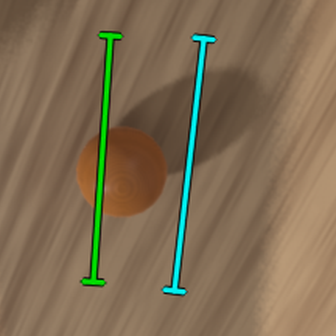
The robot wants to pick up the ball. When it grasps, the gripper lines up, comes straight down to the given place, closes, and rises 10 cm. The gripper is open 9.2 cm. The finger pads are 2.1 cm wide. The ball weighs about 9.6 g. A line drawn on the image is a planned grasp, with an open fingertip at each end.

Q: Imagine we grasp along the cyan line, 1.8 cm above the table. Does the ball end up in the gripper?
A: No.
